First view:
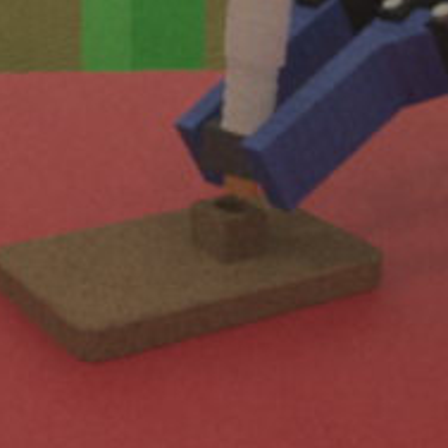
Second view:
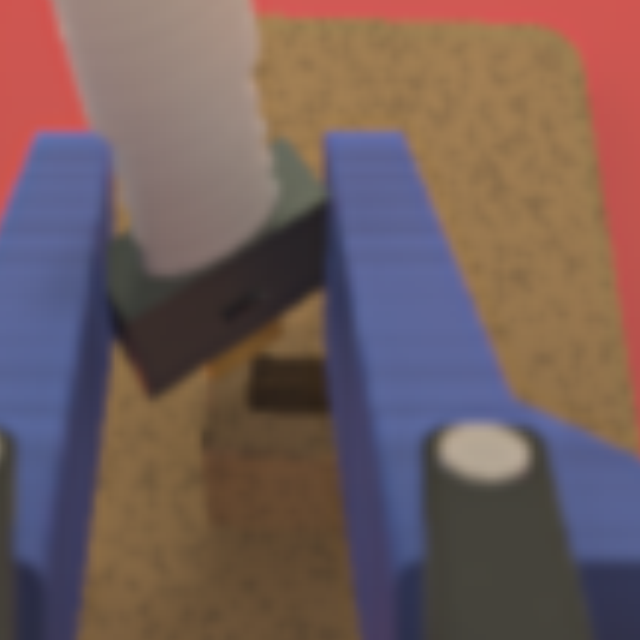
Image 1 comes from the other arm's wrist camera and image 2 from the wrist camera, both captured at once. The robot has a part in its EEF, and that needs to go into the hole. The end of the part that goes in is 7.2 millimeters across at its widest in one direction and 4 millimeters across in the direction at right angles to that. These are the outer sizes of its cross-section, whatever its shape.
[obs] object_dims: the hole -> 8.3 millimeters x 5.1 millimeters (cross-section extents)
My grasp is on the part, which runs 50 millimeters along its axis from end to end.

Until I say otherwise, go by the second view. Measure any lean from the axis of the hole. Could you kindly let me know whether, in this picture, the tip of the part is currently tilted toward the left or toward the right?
The tip is tilted toward the right.
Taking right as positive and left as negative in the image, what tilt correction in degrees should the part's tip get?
-5.9°
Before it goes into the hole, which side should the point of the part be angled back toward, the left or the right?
It should be angled back toward the left.
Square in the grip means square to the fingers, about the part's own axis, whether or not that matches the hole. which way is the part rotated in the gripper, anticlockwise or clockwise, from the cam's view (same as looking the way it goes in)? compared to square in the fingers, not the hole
anticlockwise
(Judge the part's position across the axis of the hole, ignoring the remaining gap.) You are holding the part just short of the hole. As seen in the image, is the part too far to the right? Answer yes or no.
No
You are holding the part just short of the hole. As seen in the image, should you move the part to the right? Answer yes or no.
Yes
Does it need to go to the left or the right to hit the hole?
right
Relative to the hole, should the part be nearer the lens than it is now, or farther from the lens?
Nearer
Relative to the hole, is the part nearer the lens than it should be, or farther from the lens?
Farther
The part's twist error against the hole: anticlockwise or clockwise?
The twist error is anticlockwise.
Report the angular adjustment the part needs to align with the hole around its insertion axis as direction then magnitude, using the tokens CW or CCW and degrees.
CW 34.2
